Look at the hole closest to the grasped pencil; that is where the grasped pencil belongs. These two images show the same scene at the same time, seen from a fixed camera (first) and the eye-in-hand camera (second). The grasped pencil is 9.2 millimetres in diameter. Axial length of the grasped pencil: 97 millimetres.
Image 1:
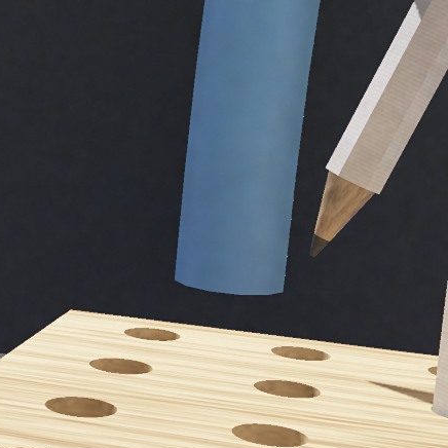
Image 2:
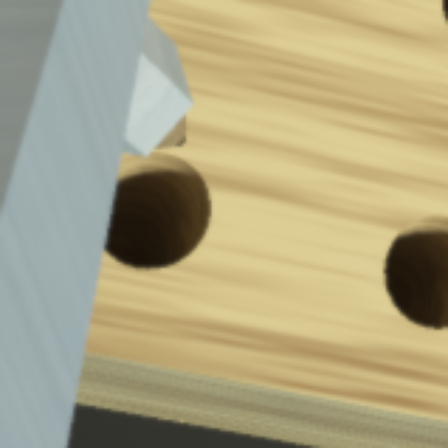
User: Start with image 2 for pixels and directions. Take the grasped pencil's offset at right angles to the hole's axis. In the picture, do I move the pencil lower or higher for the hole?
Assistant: Move it lower in the picture.
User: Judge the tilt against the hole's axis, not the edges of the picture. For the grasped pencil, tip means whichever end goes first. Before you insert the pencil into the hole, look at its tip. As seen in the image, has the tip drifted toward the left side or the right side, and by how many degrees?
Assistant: The right side, 22 degrees
